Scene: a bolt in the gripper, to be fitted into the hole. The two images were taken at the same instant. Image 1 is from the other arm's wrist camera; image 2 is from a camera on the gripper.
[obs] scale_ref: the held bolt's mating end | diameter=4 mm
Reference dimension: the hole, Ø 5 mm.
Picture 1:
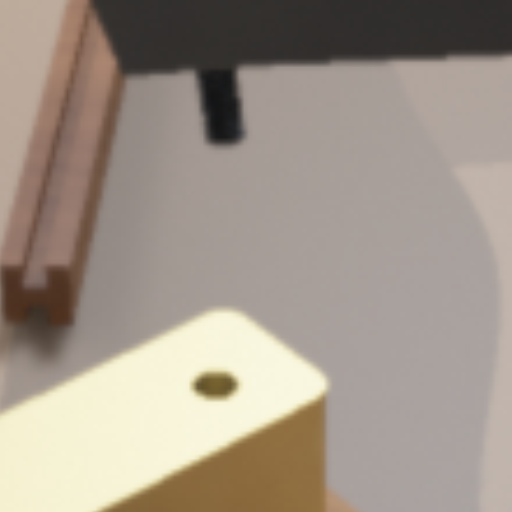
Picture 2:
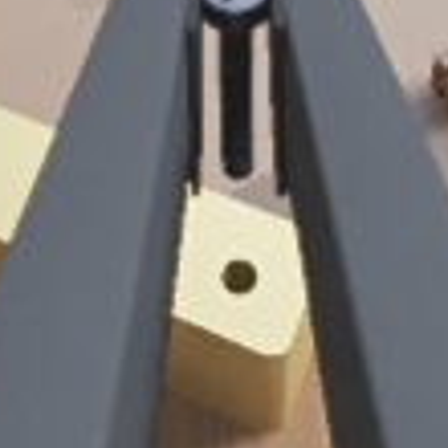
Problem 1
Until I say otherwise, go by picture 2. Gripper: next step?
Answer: Swing the bolt's top 6.8 deg toward the viewer, pivoting on its lower end. Shift the bolt 0.20 cm away from the viewer. Then slide it straight in.

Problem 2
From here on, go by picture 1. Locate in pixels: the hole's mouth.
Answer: (215, 385)

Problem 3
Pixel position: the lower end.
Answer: (225, 137)

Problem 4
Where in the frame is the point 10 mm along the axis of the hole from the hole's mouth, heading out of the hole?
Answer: (213, 304)

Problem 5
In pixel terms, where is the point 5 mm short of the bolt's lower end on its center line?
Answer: (218, 91)

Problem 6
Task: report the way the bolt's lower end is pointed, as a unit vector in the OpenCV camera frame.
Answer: [0.18, 0.88, 0.44]

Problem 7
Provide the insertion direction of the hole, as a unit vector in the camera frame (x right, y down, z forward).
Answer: [0.08, 0.86, 0.50]

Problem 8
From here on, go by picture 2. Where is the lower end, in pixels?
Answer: (237, 167)

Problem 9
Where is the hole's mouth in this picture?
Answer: (239, 277)

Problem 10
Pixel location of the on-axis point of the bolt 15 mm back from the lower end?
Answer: (236, 78)

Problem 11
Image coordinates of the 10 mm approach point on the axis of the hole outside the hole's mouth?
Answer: (238, 238)

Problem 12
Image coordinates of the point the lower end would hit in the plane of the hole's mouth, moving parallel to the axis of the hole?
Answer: (240, 292)

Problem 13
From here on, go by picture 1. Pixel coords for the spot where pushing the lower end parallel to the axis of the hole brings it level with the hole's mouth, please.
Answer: (233, 390)
